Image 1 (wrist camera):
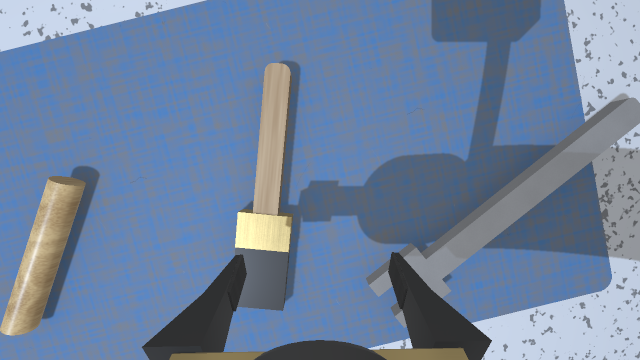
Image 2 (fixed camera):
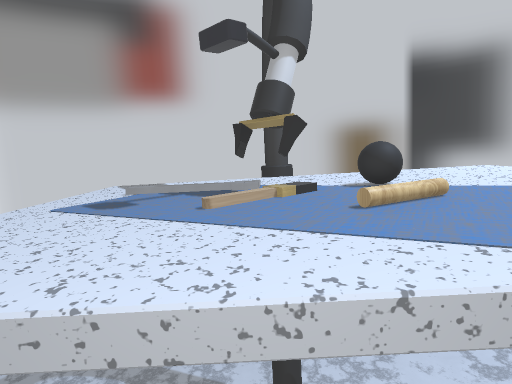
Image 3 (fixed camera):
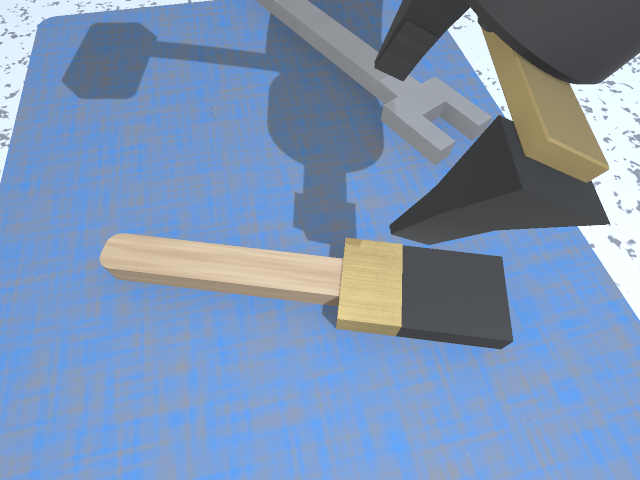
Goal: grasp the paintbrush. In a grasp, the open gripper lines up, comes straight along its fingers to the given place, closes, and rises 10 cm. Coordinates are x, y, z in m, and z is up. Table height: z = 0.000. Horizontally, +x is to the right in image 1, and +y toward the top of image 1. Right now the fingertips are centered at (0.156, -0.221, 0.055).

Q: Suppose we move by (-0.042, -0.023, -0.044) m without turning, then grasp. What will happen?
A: It's held firmly, and lifts cleanly.

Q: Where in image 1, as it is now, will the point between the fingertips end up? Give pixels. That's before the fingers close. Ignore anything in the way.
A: (260, 270)

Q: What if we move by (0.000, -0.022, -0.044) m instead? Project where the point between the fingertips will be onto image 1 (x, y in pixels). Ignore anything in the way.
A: (317, 268)

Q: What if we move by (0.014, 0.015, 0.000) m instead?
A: (342, 235)
